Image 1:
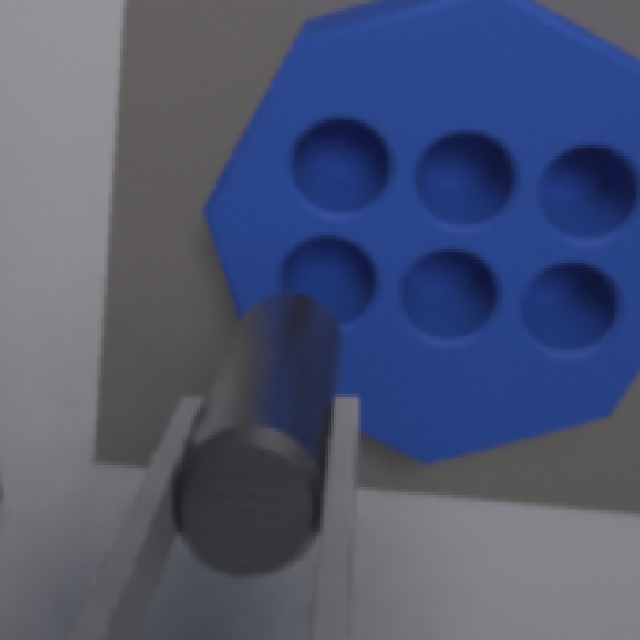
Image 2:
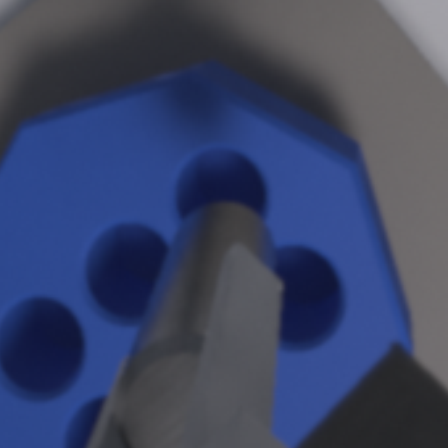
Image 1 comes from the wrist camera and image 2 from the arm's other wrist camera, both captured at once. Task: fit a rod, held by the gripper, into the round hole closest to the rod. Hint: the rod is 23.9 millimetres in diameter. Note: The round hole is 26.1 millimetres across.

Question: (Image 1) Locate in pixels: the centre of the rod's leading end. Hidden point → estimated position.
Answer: (289, 341)

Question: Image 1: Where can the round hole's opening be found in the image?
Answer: (327, 285)

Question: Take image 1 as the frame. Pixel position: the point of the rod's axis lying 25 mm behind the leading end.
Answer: (274, 402)

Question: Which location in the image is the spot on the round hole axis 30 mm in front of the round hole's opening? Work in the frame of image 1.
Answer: (318, 354)

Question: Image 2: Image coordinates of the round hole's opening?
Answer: (218, 196)

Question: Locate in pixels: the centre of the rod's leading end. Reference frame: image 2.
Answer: (224, 250)

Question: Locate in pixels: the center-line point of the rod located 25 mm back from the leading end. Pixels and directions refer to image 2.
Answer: (210, 309)

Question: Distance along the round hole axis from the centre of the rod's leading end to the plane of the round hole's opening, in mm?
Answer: 36.4 mm

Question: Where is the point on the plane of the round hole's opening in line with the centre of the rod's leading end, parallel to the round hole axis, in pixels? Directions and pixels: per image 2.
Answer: (252, 201)

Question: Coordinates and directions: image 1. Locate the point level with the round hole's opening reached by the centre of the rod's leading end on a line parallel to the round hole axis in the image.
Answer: (305, 259)

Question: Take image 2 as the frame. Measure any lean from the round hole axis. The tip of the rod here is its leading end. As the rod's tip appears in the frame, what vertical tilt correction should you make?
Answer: Tip tilted down

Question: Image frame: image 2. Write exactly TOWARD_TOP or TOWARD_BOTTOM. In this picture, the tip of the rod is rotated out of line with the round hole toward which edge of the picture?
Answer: TOWARD_TOP

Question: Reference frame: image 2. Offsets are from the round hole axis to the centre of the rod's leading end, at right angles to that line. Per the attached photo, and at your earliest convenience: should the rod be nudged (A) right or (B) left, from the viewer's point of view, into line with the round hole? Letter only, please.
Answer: B

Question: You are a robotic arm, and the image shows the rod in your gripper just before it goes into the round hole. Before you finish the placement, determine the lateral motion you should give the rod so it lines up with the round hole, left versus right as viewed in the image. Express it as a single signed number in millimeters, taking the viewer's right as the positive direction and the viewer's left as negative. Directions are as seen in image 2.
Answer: -9.4 mm

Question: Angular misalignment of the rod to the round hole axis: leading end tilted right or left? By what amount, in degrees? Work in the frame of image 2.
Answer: 6 degrees left

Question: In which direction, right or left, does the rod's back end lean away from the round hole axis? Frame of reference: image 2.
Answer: right
